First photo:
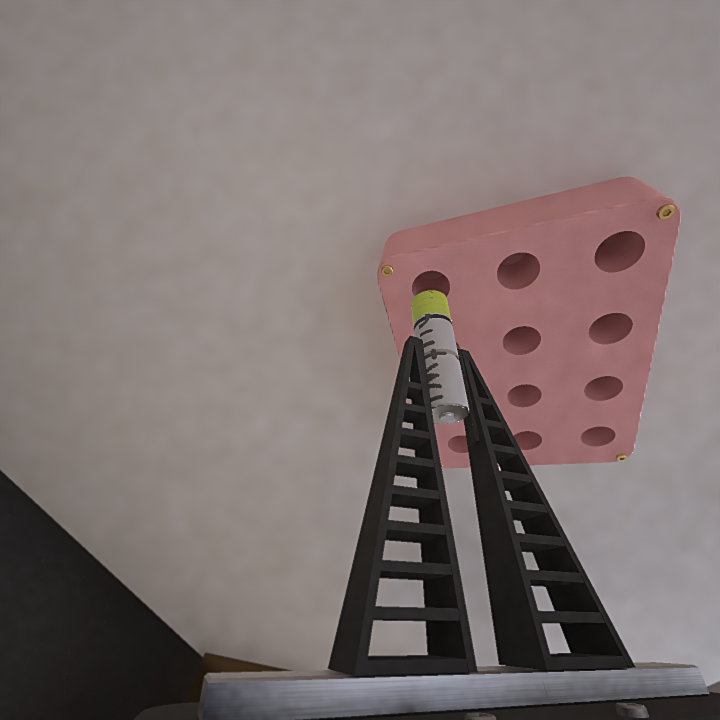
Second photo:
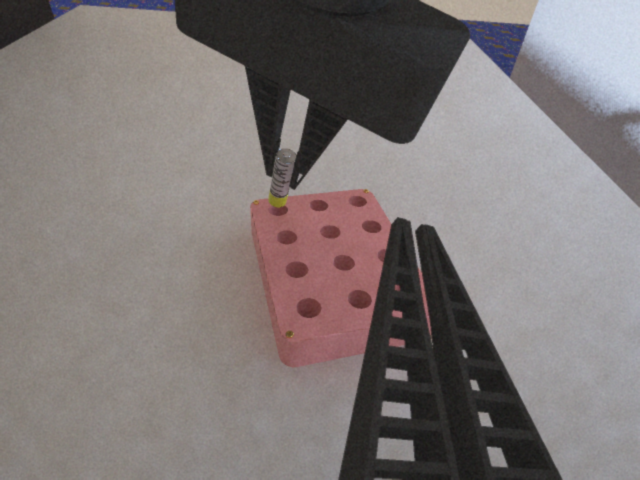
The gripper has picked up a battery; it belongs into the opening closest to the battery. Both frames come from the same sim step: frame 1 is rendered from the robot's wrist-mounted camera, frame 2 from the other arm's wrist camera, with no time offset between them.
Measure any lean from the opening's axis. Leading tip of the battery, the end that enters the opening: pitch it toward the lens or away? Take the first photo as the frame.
Away

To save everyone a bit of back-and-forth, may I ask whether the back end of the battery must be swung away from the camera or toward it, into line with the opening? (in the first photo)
Toward

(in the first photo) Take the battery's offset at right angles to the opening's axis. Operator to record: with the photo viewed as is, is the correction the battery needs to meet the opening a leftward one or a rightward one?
Rightward

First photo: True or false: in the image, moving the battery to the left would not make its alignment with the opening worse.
False

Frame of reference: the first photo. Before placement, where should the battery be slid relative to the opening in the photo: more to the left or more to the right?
It should be slid more to the right.

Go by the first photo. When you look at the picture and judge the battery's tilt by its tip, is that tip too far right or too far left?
The tip is too far left.

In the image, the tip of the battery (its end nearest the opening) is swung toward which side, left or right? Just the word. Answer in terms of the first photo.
left

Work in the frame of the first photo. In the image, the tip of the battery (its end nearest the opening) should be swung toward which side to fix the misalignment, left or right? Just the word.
right

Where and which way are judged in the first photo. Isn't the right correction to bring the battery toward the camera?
Yes

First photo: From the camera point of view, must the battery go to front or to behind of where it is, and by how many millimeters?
To front, 1.2 mm

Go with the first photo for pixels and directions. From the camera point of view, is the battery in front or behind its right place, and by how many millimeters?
Behind, 1.2 mm
